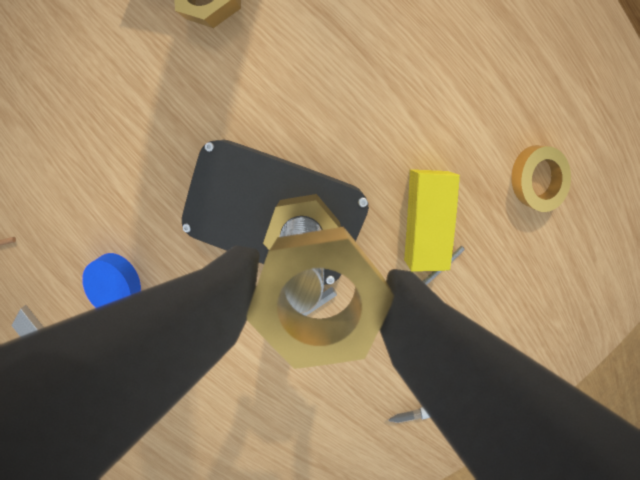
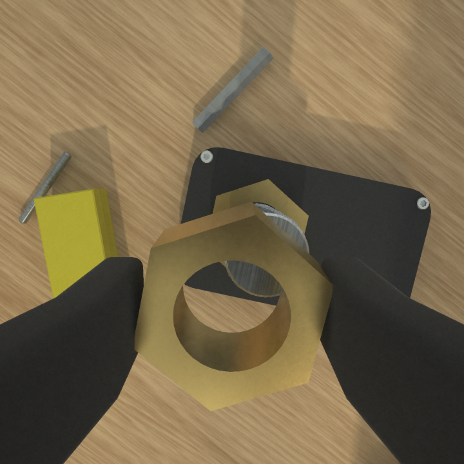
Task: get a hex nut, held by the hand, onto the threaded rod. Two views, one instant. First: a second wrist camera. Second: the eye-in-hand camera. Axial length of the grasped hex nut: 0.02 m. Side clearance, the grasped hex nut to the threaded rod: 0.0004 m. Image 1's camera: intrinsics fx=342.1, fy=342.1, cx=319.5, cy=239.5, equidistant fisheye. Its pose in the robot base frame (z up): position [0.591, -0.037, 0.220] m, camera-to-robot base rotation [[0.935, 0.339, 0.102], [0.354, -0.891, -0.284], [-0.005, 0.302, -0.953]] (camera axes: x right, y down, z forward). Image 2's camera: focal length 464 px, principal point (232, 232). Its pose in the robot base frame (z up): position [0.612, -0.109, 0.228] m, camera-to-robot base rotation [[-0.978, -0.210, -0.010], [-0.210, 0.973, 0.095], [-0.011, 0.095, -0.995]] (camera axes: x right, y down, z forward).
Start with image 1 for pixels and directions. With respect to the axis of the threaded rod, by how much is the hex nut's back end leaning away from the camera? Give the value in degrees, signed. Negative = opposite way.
-6
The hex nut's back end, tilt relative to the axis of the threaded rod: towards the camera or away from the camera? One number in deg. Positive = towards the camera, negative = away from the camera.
6
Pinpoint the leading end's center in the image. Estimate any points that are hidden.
(319, 285)
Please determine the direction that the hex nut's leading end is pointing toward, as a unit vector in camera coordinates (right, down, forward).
[0.00, -0.20, 0.98]
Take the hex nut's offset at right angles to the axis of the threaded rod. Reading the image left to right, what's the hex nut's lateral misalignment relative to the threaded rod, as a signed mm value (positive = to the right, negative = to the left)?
+9.6 mm
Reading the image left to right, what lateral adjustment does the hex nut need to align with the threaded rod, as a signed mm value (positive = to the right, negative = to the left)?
-9.6 mm
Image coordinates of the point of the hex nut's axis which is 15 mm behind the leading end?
(319, 302)
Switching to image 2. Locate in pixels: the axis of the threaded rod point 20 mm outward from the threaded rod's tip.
(272, 268)
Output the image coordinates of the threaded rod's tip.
(267, 255)
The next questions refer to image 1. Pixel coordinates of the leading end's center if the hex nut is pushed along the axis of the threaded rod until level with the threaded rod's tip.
(319, 276)
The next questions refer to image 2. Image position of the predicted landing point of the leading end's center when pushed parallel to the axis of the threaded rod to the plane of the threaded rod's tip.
(232, 280)
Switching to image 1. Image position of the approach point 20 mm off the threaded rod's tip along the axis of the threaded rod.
(287, 315)
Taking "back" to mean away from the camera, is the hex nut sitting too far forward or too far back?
too far forward
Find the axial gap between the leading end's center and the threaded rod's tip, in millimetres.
8.5
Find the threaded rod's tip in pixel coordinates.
(292, 288)
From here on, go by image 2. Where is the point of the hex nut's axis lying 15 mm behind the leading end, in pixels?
(232, 308)
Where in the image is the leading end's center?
(232, 286)
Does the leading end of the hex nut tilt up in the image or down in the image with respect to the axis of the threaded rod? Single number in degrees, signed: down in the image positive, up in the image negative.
-6
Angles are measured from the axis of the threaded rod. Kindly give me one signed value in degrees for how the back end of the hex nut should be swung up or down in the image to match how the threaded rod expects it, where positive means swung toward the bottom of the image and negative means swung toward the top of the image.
-6°
